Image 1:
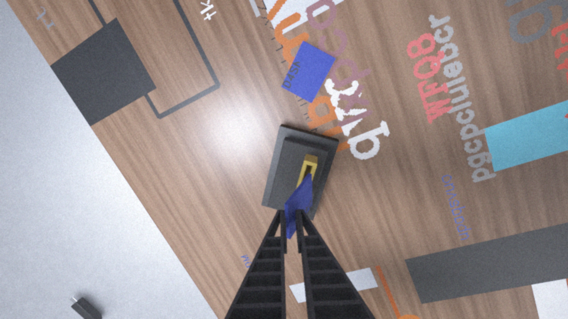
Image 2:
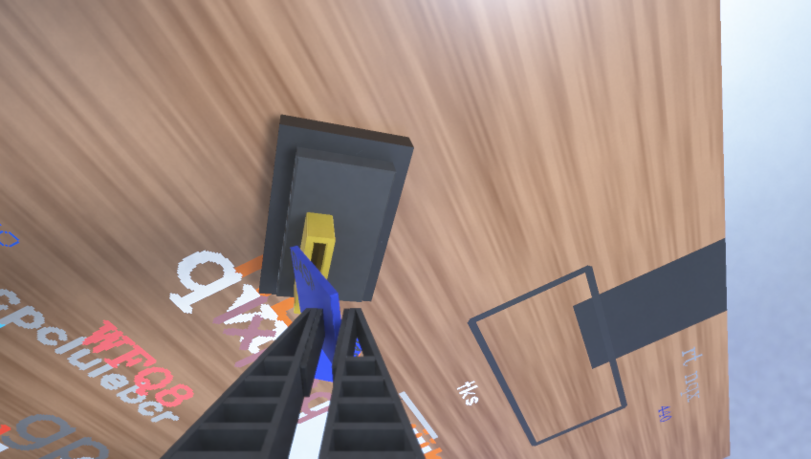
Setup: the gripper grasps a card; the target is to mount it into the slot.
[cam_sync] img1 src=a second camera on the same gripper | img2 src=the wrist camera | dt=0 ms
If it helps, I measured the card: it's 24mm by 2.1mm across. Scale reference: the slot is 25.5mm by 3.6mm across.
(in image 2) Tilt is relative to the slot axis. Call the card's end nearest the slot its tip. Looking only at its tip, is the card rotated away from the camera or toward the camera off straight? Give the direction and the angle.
Away from the camera, 12.0°
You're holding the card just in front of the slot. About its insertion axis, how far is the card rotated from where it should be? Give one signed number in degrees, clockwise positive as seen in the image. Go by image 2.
-13.7°
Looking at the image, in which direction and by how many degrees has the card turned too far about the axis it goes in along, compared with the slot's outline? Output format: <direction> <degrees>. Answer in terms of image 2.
counterclockwise 13.7
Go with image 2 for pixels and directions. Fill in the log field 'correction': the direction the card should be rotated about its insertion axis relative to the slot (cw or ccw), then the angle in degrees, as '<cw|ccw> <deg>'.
cw 13.7
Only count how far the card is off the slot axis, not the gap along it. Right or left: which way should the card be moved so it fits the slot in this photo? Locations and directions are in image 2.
right
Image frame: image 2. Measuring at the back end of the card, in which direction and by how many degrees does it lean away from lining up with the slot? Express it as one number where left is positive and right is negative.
-17.9°
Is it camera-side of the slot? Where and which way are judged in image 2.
Yes.
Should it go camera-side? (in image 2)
No.
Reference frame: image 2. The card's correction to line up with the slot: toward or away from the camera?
Away
